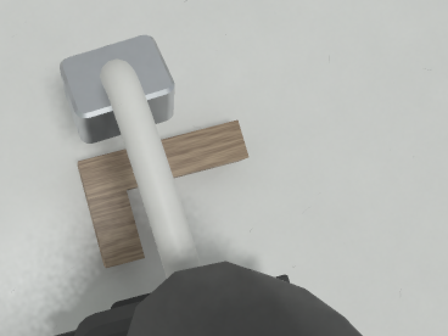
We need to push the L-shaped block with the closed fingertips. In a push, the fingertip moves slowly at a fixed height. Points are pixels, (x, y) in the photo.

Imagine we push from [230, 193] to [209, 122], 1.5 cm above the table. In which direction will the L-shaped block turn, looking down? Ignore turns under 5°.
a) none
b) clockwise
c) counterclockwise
c
